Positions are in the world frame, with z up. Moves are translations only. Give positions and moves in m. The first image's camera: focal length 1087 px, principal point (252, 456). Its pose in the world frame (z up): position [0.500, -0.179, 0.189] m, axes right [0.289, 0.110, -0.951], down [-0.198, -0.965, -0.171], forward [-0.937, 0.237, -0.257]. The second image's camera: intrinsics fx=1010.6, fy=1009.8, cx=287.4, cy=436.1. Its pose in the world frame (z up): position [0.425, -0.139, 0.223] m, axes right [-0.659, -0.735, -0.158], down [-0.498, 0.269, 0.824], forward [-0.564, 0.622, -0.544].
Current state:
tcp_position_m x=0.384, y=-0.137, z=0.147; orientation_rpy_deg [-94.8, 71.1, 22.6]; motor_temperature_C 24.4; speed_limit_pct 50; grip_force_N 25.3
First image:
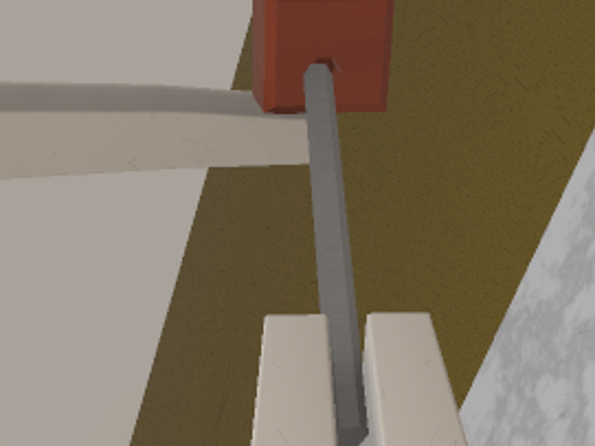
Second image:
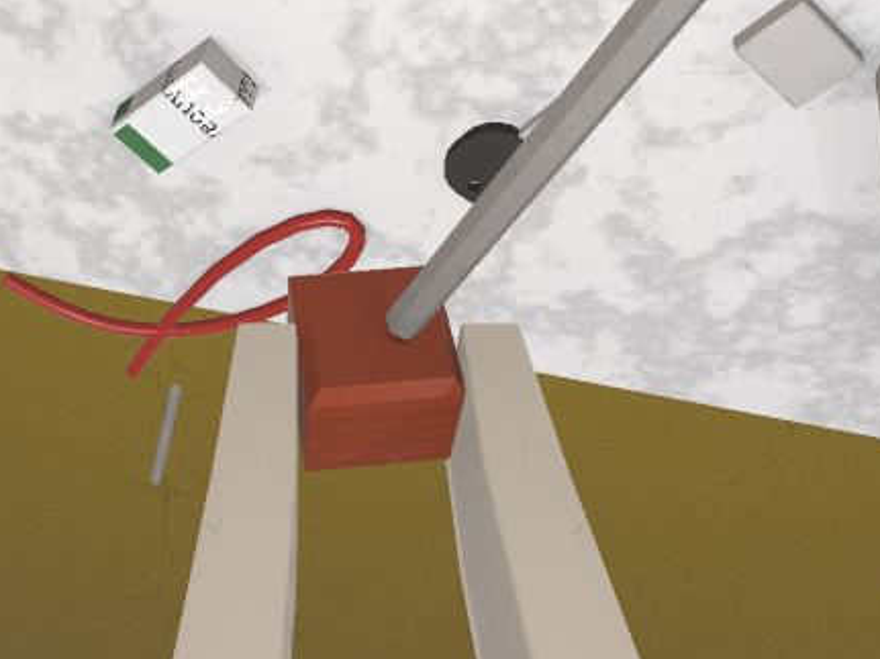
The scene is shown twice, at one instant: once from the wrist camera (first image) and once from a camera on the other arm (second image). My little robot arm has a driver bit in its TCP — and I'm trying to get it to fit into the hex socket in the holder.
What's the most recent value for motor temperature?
24.4 C
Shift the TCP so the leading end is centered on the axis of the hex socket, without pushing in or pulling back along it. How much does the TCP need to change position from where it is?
x=0.000, y=0.000, z=-0.002
